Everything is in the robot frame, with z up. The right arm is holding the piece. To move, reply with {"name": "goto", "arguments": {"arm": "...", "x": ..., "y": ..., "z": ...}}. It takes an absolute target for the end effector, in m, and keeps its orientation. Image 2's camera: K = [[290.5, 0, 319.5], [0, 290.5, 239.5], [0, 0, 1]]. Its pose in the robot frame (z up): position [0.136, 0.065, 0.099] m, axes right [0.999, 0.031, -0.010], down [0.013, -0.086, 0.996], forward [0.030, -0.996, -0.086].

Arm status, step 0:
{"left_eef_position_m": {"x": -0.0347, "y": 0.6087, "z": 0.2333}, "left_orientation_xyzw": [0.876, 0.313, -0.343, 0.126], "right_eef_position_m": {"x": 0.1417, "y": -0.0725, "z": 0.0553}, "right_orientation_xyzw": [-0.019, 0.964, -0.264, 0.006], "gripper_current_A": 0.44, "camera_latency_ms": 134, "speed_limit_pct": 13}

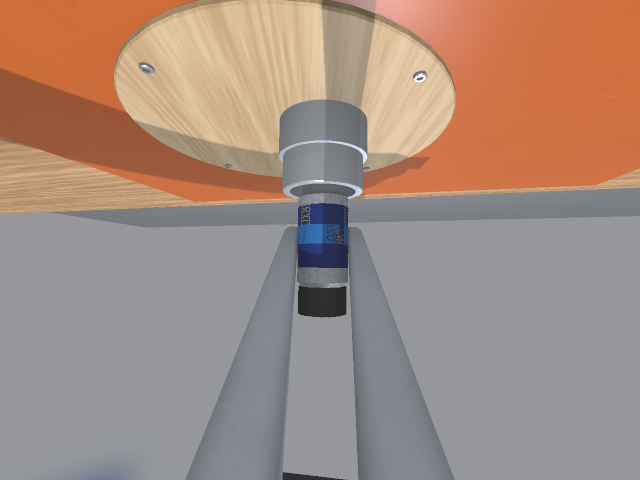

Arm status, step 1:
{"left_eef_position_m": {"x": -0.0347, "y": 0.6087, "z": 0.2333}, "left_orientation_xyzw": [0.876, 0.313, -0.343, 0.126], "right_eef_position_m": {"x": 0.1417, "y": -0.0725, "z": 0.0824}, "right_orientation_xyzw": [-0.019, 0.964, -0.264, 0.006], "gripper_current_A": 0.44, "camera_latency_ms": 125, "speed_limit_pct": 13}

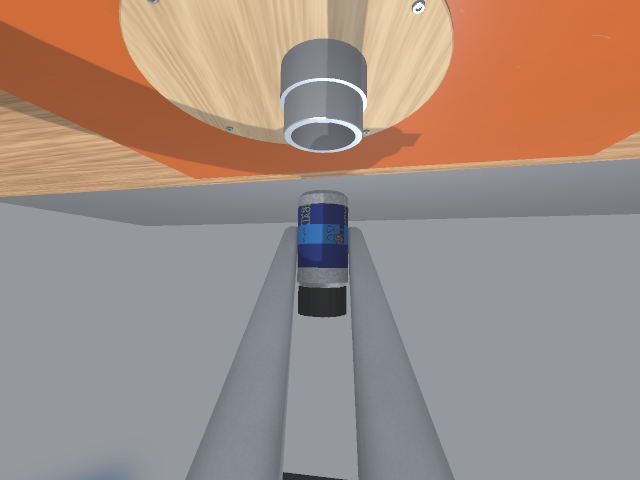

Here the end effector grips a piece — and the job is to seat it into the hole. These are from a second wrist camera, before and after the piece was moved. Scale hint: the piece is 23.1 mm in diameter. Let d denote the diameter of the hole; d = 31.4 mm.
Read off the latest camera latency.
125 ms
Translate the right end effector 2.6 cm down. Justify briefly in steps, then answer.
Now at {"x": 0.1417, "y": -0.0725, "z": 0.0824}
Move by {"x": 0.0000, "y": 0.0000, "z": -0.0260}
x: 0.1417 + 0.0000 = 0.1417
y: -0.0725 + 0.0000 = -0.0725
z: 0.0824 - 0.0260 = 0.0564
So: {"name": "goto", "arguments": {"arm": "right", "x": 0.1417, "y": -0.0725, "z": 0.0564}}
